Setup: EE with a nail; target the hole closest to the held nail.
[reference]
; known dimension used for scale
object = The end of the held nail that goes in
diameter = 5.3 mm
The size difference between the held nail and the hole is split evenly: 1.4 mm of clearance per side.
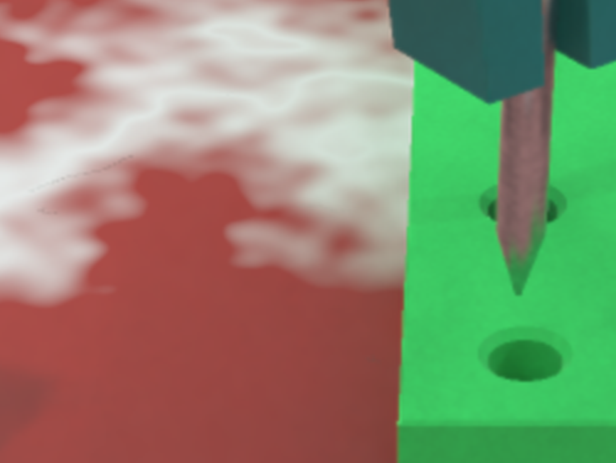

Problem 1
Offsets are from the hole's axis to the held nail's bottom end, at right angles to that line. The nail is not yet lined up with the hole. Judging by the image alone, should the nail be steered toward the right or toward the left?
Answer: Toward the right
